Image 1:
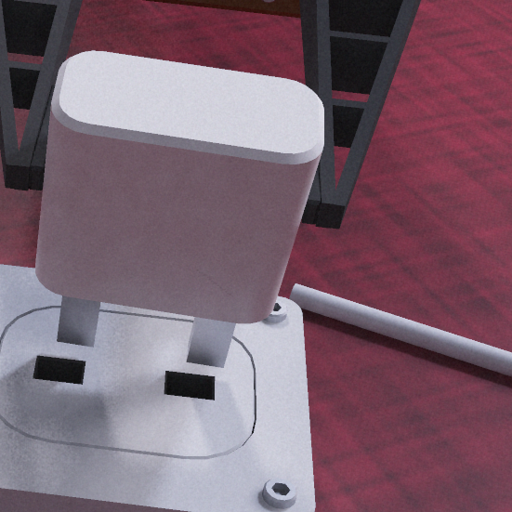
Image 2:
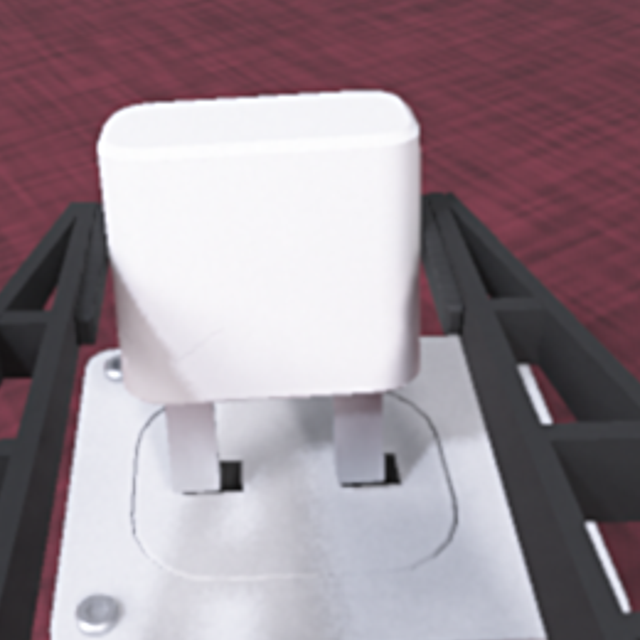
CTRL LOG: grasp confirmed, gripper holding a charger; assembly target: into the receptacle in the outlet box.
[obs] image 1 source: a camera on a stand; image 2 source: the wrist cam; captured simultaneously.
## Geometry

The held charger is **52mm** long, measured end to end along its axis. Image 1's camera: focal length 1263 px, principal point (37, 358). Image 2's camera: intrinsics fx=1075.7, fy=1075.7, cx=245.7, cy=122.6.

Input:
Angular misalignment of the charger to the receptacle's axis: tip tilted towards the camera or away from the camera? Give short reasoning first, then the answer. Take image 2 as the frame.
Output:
If it were straight, the charger would be seen about 45° from end-on
It's seen about 53° from end-on
Its back end leans 53 - 45 = 8° away from the camera, so its tip points towards the camera
Final answer: towards

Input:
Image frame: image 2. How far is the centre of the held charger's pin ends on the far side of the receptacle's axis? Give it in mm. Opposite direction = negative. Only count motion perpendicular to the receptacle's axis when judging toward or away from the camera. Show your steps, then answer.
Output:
Image 2: tip at (277, 480), receptacle at (290, 473)
Image 1: tip at (140, 348), receptacle at (124, 377)
Let g be the gap along the axis, d the offset away from image 2's camera, and s the offset to the right in image 2
s ≈ -1.8 mm
In image 2 it looks -0.9 mm out along the axis: 0.71 g + 0.71 d + 0.01 s = -0.9
In image 1 it looks 5.3 mm out along the axis: 0.76 g - 0.65 d + 0.03 s = 5.3
Solving: g = 3.2 mm, d = -4.5 mm
Final answer: -4.5

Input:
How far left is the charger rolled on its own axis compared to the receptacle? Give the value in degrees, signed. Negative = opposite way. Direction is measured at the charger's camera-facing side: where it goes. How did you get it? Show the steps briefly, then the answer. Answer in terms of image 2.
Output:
Across its tip, its midline runs from (173, 486) to (381, 474)
Matched to the receptacle, that would run from (173, 487) to (381, 472)
So it's rolled about 1° left
Final answer: +1

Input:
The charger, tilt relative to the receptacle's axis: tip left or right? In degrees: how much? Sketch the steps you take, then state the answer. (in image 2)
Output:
Tip at (277, 480)
50 mm back along its center line: (257, 132)
If it were straight, that would be at (276, 157)
The difference has a component of 19.1 px left
At about 8.49 px/mm, that's 19.1 / 8.49 = 2.2 mm
Its back end leans asin(2.2 / 50) = 3° that way, so its tip points right
Final answer: right, 3°
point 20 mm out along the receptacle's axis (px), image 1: (136, 282)
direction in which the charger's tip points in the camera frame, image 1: [-0.07, 0.65, 0.75]
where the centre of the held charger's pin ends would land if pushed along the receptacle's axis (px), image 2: (277, 497)
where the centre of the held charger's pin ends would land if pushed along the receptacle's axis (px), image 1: (138, 362)

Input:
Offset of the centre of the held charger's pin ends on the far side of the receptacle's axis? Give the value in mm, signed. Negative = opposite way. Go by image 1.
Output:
+4.4

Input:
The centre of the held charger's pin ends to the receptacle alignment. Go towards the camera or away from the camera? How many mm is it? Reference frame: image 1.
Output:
towards, 4.4 mm
